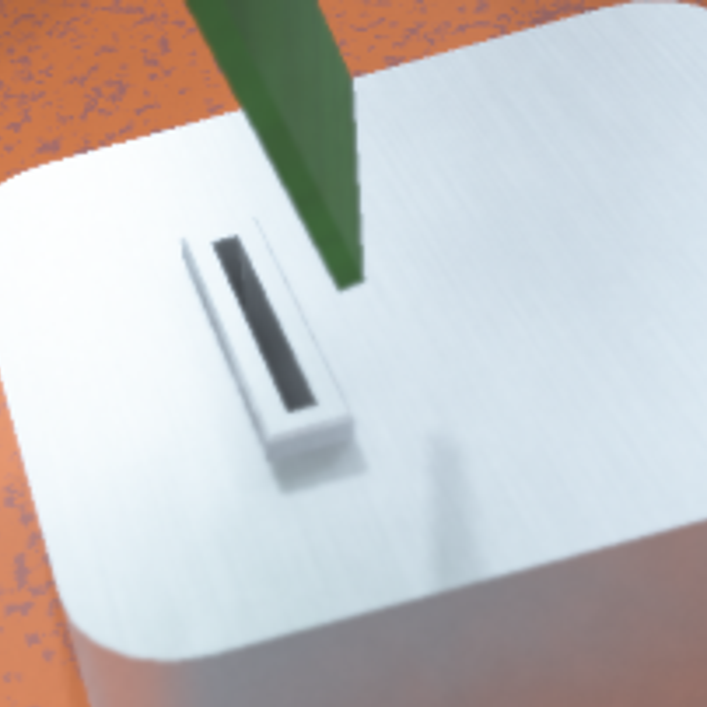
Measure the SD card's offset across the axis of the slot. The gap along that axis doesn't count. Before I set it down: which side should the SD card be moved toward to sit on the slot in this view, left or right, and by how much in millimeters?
Left, 7.4 millimeters
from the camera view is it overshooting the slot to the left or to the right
to the right
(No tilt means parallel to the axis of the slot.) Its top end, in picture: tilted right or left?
left
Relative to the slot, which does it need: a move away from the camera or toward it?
toward
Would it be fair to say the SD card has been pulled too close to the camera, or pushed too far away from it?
pushed
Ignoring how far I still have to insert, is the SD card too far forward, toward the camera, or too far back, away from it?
It's too far back.
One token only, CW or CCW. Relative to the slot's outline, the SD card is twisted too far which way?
CW
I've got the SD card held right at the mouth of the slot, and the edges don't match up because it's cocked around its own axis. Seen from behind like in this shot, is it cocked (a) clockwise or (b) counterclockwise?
a
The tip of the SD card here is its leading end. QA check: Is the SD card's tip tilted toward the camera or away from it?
The tip is tilted 3° away from the camera.
